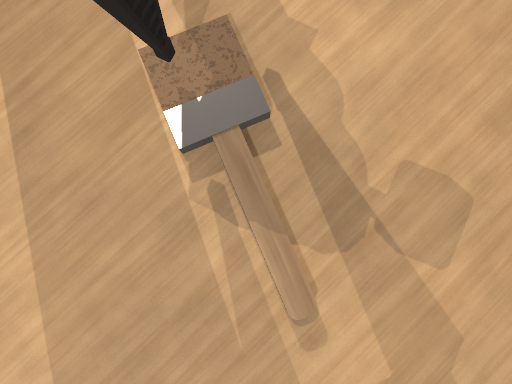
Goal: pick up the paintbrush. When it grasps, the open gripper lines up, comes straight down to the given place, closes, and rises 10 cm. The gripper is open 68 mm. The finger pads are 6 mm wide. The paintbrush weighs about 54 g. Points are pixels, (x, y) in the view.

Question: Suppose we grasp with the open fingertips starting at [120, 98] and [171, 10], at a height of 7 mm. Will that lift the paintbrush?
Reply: No.
